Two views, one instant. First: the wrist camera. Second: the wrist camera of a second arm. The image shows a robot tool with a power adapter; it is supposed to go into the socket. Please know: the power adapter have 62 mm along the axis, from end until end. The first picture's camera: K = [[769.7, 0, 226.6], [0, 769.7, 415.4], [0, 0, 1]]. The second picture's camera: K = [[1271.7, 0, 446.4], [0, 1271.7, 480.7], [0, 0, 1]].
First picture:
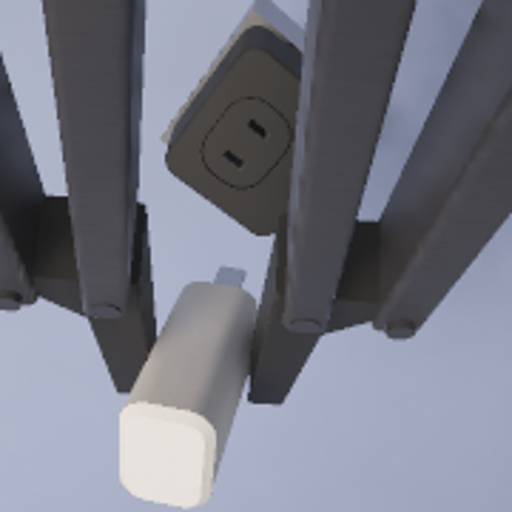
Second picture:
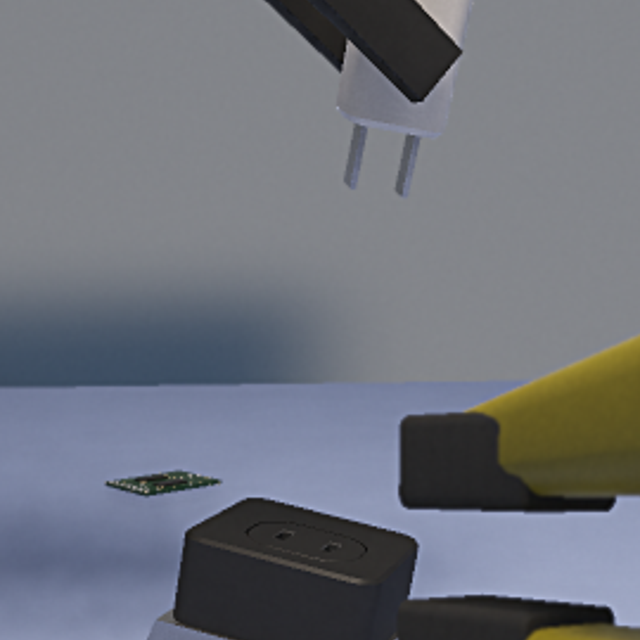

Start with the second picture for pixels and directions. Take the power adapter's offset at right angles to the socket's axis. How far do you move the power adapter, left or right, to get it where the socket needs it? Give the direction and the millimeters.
1.6 mm left
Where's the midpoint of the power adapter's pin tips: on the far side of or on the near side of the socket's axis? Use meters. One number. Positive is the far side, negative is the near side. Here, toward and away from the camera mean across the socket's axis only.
0.0004
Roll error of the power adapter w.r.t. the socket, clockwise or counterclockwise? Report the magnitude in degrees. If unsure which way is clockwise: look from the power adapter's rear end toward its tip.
33 degrees counterclockwise
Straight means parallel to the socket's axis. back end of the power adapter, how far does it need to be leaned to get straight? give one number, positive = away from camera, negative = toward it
+9°
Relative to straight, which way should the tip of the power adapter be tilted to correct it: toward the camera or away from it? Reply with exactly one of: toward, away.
toward
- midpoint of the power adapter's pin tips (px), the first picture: [231, 293]
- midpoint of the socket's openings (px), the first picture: [245, 144]
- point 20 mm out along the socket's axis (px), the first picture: [243, 170]
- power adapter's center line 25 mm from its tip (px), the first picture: [208, 350]
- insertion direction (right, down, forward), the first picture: [0.06, -0.66, 0.75]
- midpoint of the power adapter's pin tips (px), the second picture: [375, 191]
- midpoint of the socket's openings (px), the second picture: [307, 540]
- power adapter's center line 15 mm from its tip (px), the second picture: [388, 126]
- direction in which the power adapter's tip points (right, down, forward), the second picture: [-0.22, 0.90, 0.37]
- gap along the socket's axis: 0.0869 m
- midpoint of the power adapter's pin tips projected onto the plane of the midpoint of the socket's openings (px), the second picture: [313, 541]
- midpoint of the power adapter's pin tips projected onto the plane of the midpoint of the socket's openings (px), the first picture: [245, 149]
